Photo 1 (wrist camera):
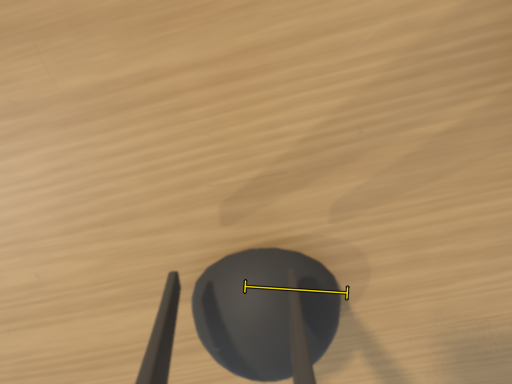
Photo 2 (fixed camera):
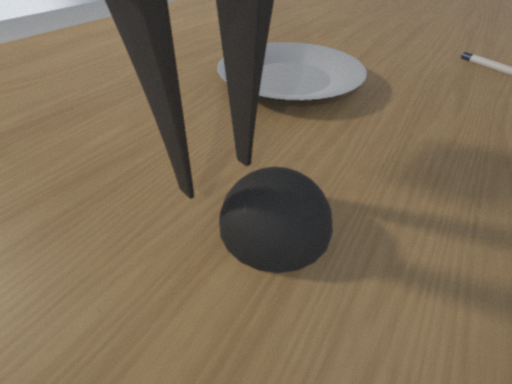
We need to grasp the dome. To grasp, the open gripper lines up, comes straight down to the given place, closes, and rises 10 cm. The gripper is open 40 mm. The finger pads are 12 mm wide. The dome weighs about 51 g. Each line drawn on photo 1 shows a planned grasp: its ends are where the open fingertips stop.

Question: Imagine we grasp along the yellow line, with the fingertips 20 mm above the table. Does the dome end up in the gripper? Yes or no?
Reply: No
